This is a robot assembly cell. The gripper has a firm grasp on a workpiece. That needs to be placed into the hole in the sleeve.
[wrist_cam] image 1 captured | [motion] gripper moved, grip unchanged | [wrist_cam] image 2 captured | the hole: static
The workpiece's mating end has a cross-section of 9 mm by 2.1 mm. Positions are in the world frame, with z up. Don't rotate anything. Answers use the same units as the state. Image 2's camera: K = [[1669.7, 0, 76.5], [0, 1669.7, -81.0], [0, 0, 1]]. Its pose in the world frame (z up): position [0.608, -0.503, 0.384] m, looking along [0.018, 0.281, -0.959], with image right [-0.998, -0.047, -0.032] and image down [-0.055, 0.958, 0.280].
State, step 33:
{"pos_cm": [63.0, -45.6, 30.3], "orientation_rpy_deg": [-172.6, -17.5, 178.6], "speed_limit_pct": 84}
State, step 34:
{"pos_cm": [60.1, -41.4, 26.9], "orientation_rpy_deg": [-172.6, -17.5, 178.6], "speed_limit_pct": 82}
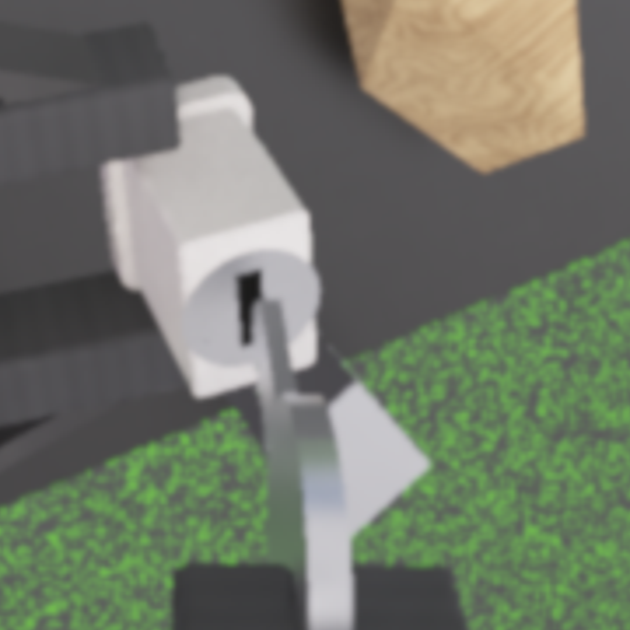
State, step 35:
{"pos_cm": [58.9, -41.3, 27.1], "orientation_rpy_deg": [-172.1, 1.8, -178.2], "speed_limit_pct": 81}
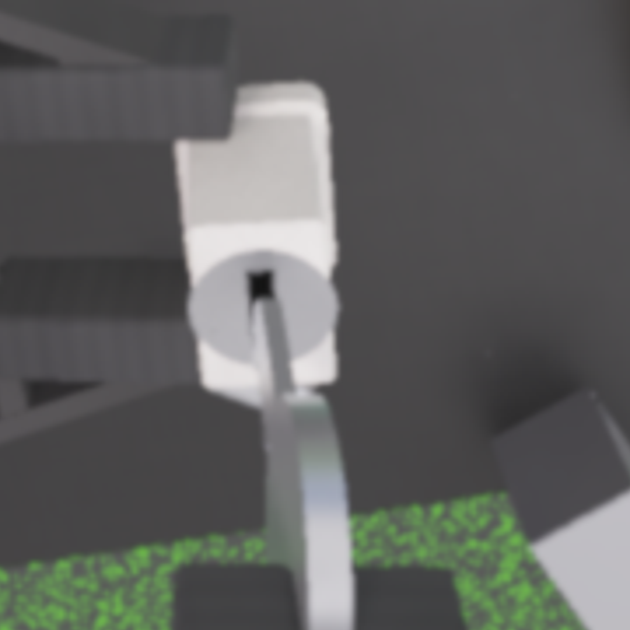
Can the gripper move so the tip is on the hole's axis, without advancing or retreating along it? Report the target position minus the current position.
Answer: [0.0, 0.2, 0.0]

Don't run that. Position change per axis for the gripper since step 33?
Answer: [-4.1, 4.3, -3.2]
